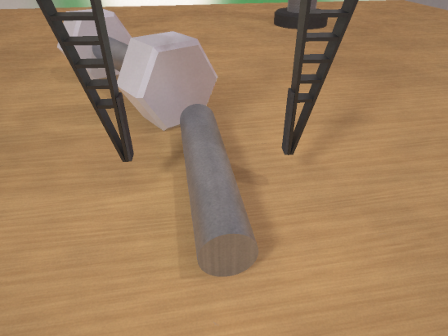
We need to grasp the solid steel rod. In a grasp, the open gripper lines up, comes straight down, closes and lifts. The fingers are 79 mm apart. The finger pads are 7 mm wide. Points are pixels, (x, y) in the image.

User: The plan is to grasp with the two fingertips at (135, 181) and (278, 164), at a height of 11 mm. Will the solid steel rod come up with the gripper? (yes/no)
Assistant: yes
